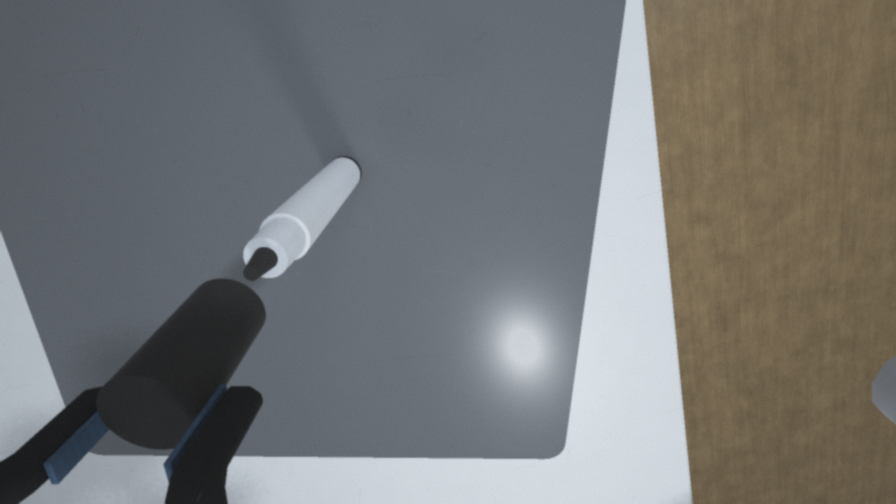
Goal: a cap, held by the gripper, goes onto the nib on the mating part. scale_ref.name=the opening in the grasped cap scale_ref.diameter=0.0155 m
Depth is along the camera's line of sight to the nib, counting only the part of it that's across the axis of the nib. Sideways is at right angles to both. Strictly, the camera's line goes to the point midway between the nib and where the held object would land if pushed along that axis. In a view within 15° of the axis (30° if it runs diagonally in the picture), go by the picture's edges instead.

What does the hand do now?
Tilt the cap's rear end 2° to the left and 3° toward the viewer, pivoting on its leading end. Shift the cap 2.0 mm to the left and 2.0 mm toward the viewer. Then guide it straight on.

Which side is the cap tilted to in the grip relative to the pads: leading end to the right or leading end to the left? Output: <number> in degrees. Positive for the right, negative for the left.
0
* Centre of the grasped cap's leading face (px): [229, 309]
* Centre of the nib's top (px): [251, 273]
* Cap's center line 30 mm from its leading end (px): [162, 395]
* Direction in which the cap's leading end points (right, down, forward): [0.00, -0.44, 0.90]
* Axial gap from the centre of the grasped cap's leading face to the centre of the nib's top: 14.8 mm
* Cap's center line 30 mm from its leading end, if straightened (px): [161, 387]
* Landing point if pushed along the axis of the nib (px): [252, 283]
